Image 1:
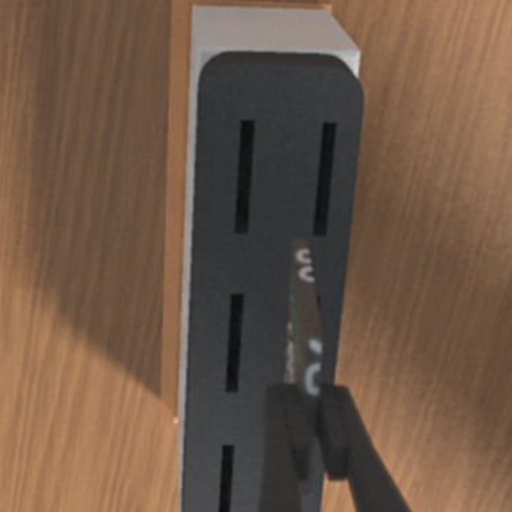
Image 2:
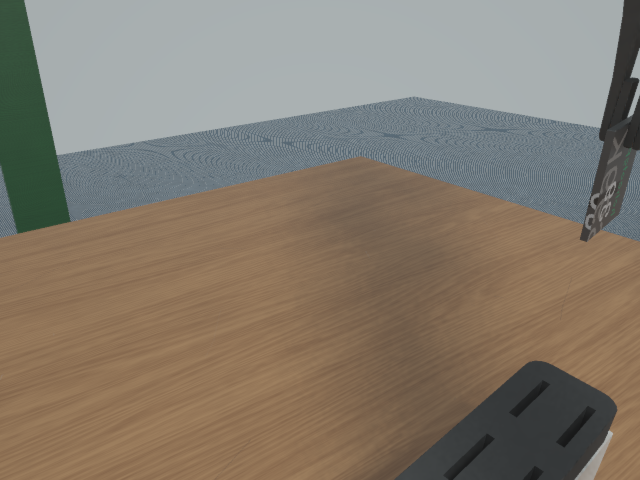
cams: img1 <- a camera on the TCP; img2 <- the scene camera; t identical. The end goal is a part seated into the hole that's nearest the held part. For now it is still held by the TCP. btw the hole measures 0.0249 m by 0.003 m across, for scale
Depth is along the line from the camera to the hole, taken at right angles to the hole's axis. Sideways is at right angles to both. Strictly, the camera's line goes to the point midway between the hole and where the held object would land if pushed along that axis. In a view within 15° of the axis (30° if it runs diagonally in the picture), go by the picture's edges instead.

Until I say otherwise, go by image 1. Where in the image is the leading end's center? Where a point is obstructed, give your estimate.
x=295, y=310

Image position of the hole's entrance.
x=244, y=178

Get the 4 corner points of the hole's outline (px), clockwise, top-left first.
x=240, y=119, x=255, y=120, x=247, y=234, x=234, y=233

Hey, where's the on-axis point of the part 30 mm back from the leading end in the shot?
x=307, y=413

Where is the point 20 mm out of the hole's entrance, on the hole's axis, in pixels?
x=250, y=208

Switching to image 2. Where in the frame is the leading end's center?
x=600, y=226

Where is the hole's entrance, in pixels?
x=530, y=397

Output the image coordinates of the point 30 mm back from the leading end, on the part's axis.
x=626, y=127

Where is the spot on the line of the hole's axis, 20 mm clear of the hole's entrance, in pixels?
x=544, y=353

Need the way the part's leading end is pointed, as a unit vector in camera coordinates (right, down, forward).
[0.00, 0.87, 0.49]

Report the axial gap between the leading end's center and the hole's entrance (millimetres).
69.9 mm

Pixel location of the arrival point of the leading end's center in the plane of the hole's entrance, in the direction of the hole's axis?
x=540, y=404

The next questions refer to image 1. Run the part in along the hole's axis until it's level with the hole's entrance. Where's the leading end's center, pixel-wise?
x=263, y=178

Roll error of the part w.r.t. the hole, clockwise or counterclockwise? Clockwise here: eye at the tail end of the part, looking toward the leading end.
Counterclockwise

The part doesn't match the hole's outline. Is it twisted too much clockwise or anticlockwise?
anticlockwise

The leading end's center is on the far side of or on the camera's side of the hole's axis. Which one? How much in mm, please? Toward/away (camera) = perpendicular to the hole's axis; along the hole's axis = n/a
Far side, 1.0 mm

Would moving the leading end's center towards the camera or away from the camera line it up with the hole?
Towards

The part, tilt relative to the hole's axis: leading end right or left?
Right

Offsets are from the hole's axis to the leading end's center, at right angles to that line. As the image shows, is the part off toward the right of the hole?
Yes

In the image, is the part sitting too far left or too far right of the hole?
Right

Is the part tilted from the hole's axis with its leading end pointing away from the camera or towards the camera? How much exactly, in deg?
Towards, 2°

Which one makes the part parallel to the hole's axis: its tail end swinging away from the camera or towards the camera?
Towards

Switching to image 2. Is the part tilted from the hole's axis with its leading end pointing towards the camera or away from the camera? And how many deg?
Away, 2°

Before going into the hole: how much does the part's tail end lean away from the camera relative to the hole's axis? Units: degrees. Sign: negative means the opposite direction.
-2

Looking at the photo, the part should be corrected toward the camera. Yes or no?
No
